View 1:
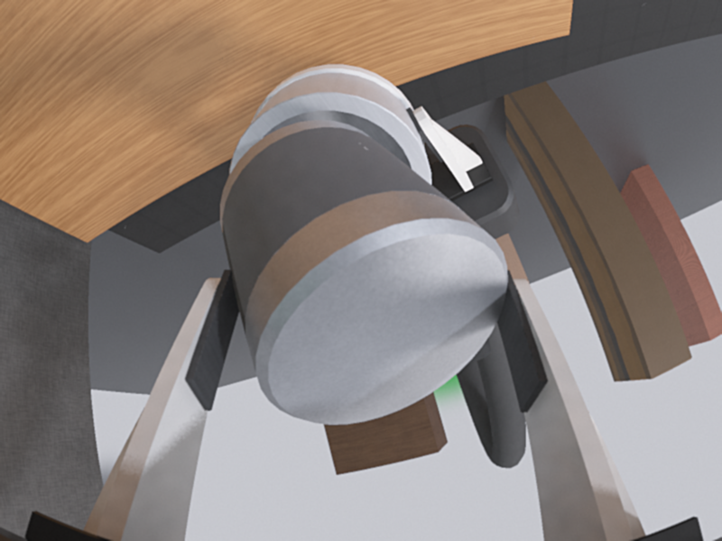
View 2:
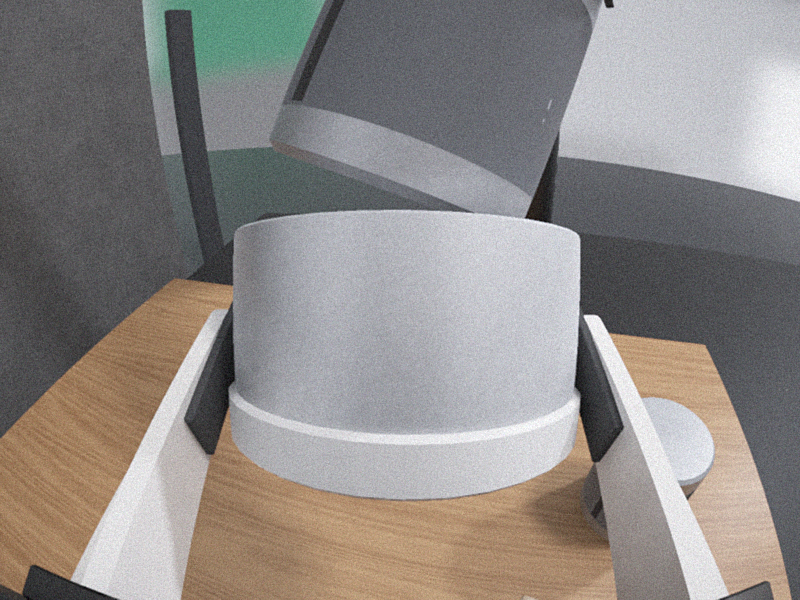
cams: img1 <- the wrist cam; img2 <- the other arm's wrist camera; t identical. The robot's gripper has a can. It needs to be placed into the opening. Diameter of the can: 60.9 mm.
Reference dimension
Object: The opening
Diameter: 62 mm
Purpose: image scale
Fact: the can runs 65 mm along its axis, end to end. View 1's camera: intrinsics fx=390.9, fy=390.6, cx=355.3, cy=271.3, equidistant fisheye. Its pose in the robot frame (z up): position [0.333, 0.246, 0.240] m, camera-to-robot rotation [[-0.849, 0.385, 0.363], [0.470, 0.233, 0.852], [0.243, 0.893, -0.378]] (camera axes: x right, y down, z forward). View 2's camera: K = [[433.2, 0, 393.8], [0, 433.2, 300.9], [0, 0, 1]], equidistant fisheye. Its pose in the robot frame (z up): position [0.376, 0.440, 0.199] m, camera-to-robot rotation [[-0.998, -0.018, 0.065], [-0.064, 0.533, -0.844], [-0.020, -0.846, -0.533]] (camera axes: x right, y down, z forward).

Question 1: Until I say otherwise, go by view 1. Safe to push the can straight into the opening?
Not yet. Tilt the can's back end 22° to the left and 7° further from the camera, pivoting on its leading end. Move the can 0.0053 m to the right. Then push it straight in.
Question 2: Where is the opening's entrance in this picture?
[328, 192]
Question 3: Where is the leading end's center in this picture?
[310, 206]
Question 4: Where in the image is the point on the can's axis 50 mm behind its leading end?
[370, 302]
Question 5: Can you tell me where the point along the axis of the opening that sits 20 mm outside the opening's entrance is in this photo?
[323, 223]
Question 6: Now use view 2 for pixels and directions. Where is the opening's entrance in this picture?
[407, 238]
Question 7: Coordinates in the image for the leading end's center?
[392, 190]
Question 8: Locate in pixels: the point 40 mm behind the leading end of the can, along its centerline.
[452, 38]
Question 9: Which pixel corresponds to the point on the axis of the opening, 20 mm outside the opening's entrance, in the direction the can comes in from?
[408, 151]
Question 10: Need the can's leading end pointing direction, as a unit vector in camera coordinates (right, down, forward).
[-0.35, 0.90, 0.25]
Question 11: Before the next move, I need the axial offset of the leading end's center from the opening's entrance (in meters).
0.0115 m
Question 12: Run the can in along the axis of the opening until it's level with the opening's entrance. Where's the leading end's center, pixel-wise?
[391, 239]
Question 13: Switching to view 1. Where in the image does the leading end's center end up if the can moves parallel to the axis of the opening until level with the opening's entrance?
[314, 189]
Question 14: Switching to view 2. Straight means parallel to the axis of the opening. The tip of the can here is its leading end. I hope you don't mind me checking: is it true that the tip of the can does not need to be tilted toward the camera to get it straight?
No
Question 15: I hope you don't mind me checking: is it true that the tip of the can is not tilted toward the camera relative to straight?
Yes
